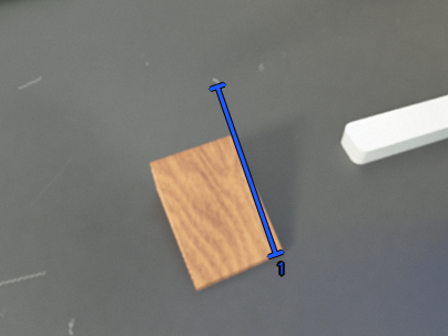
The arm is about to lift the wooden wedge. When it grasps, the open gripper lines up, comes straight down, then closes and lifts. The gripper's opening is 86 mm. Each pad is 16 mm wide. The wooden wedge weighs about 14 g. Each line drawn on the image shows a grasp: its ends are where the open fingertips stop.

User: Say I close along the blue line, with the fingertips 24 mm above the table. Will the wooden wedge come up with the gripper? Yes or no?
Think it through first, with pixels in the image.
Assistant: Open fingertips: (217, 86) and (275, 254)
Way in: clear.
Between the pads: nothing. They close 4 mm short of it.
Answer: No
